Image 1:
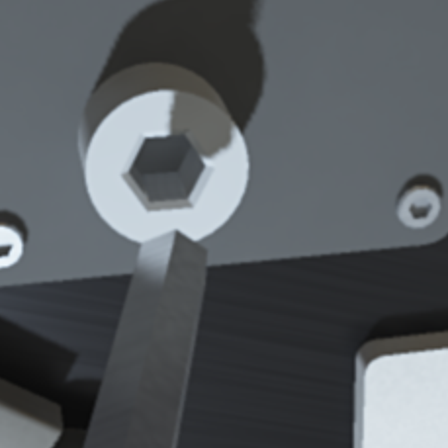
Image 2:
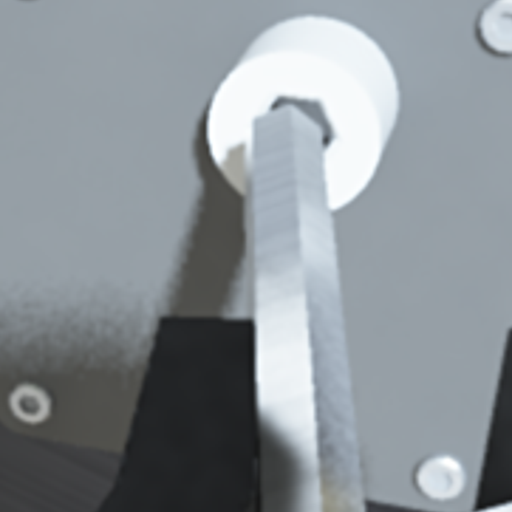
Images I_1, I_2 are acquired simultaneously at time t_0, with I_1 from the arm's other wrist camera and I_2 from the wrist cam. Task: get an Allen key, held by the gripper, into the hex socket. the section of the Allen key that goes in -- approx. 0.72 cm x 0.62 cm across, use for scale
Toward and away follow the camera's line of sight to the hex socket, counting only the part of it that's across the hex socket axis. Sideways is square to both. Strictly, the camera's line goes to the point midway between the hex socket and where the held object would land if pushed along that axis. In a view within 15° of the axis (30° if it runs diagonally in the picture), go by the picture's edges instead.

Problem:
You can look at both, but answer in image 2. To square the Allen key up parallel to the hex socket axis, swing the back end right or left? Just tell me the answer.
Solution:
left
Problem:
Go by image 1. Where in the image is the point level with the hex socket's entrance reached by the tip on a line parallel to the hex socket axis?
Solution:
(158, 213)
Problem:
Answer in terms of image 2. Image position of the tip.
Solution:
(282, 140)
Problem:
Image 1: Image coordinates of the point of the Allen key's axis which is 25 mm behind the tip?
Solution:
(141, 405)
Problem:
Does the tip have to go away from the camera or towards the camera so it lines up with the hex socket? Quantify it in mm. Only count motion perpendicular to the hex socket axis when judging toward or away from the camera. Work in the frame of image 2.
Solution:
away, 4.7 mm
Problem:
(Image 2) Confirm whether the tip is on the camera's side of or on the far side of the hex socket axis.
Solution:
camera's side
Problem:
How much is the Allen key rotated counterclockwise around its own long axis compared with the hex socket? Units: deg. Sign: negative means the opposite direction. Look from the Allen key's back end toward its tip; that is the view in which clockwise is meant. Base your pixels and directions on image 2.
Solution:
23
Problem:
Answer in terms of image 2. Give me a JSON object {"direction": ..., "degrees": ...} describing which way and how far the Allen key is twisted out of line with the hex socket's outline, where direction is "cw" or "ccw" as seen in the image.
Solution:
{"direction": "ccw", "degrees": 23}
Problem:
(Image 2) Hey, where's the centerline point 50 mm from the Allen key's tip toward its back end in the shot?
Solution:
(301, 435)
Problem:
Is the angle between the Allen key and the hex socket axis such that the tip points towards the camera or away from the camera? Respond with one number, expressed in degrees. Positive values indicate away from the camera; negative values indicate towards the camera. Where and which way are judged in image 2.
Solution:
7
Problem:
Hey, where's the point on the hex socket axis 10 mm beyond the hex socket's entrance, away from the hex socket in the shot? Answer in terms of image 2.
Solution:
(269, 178)
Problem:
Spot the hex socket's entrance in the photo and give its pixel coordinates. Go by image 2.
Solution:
(293, 135)
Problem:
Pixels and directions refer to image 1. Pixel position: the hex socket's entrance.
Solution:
(168, 171)
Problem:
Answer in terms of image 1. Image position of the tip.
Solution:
(174, 260)
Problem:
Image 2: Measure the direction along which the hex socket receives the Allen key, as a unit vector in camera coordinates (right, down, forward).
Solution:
[0.32, -0.54, 0.78]
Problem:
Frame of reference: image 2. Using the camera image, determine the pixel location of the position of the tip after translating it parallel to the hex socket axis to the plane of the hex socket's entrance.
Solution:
(310, 92)
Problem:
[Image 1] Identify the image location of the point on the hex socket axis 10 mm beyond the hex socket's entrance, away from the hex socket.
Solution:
(182, 208)
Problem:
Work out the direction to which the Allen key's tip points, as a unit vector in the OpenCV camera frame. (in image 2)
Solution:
[0.08, -0.54, 0.84]
